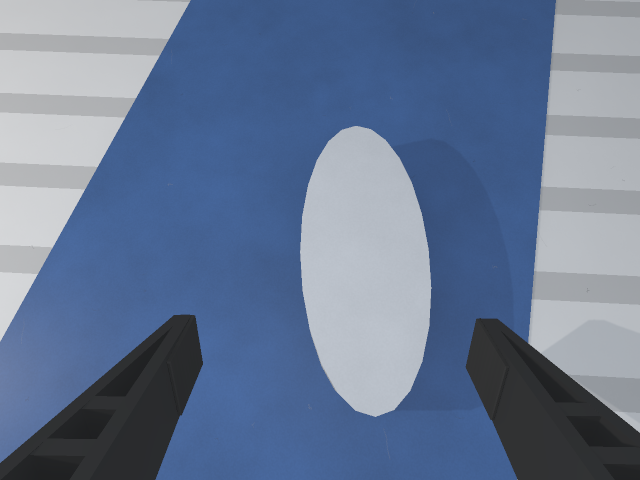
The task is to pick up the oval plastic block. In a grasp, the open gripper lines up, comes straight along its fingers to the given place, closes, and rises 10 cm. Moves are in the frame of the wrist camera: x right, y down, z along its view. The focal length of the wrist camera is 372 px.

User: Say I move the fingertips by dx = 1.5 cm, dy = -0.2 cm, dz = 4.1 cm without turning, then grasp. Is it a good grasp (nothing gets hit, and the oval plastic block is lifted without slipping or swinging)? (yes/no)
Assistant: no

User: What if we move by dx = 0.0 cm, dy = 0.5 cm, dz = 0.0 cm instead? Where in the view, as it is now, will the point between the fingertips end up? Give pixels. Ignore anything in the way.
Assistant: [334, 360]

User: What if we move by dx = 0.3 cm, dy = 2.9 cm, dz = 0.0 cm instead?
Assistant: [345, 455]

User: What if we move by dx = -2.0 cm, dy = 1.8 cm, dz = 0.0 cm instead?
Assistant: [255, 413]

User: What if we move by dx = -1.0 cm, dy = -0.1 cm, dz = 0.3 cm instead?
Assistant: [295, 333]

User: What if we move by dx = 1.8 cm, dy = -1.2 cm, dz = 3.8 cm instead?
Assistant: [381, 278]

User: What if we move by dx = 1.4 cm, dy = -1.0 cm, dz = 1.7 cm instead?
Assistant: [380, 293]

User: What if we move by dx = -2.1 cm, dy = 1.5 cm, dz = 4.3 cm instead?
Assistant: [271, 349]
